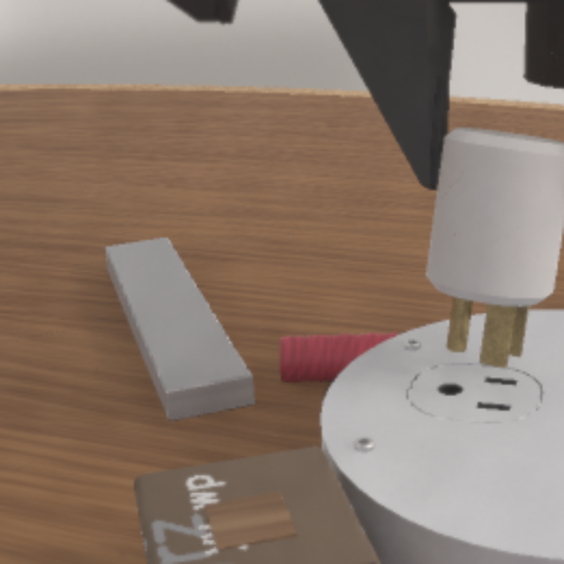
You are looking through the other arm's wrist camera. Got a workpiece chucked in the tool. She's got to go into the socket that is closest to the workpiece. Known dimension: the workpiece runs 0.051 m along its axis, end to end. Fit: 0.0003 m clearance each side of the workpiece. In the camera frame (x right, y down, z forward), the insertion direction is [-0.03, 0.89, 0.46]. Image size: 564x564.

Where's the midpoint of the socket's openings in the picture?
[475, 391]
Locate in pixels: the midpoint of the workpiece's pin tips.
[479, 355]
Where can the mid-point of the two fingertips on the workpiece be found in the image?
[506, 190]
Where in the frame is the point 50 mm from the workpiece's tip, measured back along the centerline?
[510, 141]
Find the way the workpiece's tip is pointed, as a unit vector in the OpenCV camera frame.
[-0.14, 0.95, 0.28]
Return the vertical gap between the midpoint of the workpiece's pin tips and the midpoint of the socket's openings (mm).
6.4 mm
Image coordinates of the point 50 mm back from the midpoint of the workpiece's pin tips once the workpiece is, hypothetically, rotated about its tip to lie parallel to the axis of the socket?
[485, 146]
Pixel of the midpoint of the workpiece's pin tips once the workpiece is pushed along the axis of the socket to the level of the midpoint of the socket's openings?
[478, 380]
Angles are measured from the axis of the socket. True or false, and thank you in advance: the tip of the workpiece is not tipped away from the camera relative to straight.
True
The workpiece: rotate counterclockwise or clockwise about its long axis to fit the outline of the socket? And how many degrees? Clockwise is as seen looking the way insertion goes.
Counterclockwise, 10°
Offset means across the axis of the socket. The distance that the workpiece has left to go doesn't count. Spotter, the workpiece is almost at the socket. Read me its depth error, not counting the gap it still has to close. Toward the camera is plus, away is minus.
-5.8 mm
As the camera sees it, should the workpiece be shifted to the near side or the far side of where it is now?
the near side
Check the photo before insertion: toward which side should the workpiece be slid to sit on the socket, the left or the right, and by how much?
The left, 0.7 mm
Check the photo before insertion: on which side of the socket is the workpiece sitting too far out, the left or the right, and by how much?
The right, 0.7 mm
